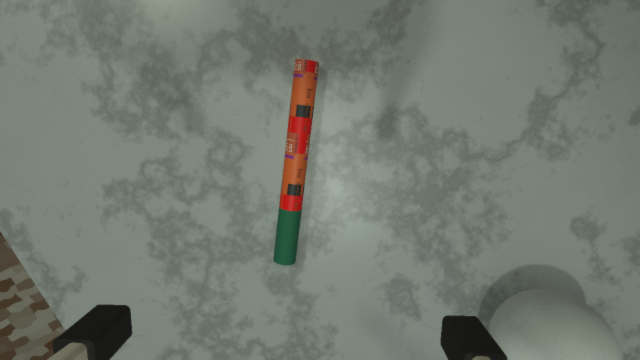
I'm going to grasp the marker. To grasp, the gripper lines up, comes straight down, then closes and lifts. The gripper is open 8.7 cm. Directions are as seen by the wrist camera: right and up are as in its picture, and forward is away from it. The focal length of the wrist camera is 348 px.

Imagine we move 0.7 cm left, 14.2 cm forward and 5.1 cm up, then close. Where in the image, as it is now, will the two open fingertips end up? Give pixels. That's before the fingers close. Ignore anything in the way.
(232, 164) and (358, 167)

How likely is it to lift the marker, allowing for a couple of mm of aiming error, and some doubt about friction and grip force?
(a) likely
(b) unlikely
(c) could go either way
c

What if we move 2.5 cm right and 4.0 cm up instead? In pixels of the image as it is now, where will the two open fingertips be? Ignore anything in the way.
(220, 178) and (530, 186)

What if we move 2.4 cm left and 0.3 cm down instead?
(48, 329) and (355, 339)

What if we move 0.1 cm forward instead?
(134, 318) and (439, 328)

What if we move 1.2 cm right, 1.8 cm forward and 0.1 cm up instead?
(197, 294) and (459, 303)

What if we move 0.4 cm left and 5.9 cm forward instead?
(194, 267) and (387, 273)

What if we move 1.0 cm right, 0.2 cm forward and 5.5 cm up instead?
(168, 127) and (471, 134)
